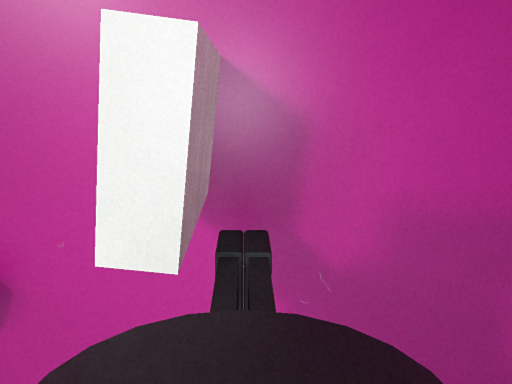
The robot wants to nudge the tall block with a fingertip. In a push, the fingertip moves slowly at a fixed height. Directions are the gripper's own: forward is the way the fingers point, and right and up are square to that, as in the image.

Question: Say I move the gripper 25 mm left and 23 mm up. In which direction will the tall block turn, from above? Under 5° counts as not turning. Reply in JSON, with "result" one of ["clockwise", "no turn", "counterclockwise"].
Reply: {"result": "clockwise"}

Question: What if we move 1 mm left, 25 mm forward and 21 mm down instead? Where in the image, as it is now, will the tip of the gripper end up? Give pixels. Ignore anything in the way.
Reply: (240, 280)
